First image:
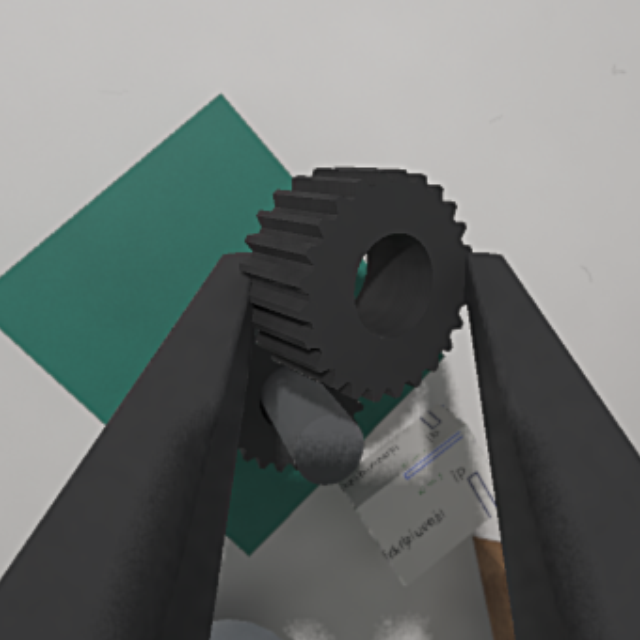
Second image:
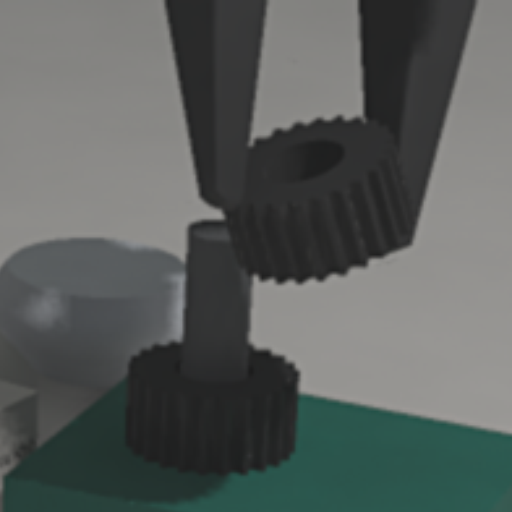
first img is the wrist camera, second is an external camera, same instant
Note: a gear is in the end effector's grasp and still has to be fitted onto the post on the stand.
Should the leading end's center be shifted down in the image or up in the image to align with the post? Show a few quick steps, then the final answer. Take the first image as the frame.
Leading end at [330, 270], post at [329, 450]
Gap along the axis ≈ 9.4 mm
Pushed straight on, it lands at [315, 261]
Its miss has a component of 189.8 px up in the image
Scale that way ≈ 5.65 px/mm
Offset = 189.8 / 5.65 = 33.6 mm
=> down
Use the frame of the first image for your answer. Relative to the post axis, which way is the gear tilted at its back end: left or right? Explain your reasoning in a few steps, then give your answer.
Leading end at [330, 270]
10 mm back along its center line: [371, 279]
If it were straight, that would be at [349, 280]
The difference has a component of 23.0 px right
At about 6.53 px/mm, that's 23.0 / 6.53 = 3.5 mm
Its back end leans asin(3.5 / 10) = 20° that way, so its leading end points left
=> right
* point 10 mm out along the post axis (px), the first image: [347, 475]
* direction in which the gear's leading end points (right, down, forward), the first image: [-0.64, -0.08, 0.77]
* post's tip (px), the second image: [221, 229]
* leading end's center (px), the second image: [325, 236]
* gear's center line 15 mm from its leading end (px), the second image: [304, 162]
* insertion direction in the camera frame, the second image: [-0.09, 0.90, 0.42]
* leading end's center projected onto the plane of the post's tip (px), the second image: [322, 286]
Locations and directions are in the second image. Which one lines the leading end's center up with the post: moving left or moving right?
left
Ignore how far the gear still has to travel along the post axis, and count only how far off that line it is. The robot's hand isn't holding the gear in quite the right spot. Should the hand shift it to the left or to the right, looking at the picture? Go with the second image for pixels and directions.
It should shift it to the left.
